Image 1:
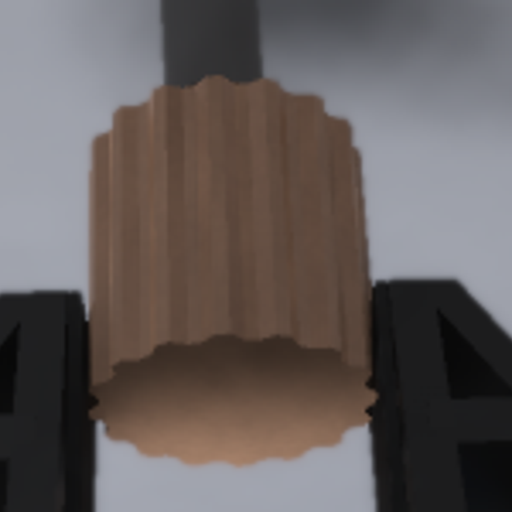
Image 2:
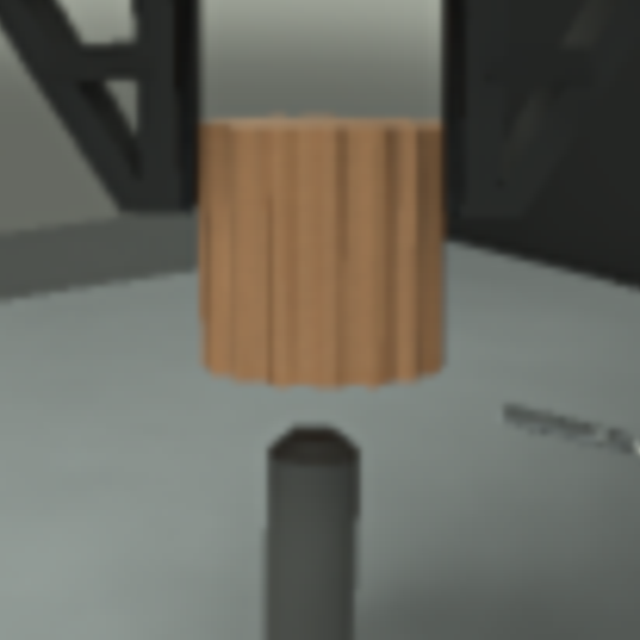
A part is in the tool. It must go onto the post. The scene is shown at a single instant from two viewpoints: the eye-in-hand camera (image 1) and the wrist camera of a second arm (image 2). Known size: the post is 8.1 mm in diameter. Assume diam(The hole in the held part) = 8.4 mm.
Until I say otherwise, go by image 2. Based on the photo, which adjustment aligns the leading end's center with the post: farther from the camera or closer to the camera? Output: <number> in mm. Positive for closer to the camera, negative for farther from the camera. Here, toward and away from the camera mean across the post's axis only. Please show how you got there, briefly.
Image 2: leading end at (322, 363), post at (314, 432)
Image 1: leading end at (225, 162), post at (216, 128)
Let g be the gap along the axis, d the offset away from image 2's camera, and s the offset to the right in image 2
s ≈ 0.5 mm
In image 2 it looks 6.0 mm out along the axis: 0.96 g + 0.3 d = 6.0
In image 1 it looks 2.6 mm out along the axis: 0.83 g - 0.56 d = 2.6
Solving: g = 5.3 mm, d = 3.2 mm
Final answer: 3.2
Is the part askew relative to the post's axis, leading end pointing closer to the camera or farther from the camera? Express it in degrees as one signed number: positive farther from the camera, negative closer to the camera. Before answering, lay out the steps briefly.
If it were straight, the part would be seen about 75° from end-on
It's seen about 79° from end-on
Its back end leans 79 - 75 = 4° farther from the camera, so its leading end points closer to the camera
Final answer: -4
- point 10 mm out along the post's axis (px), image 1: (223, 238)
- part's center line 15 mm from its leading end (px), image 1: (231, 333)
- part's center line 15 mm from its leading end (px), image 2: (322, 190)
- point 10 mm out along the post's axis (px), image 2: (317, 318)
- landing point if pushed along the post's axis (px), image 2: (320, 421)
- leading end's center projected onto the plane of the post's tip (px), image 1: (221, 104)
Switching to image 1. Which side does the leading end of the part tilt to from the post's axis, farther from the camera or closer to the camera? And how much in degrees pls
3° farther
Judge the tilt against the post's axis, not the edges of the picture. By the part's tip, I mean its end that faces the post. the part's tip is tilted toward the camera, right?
no
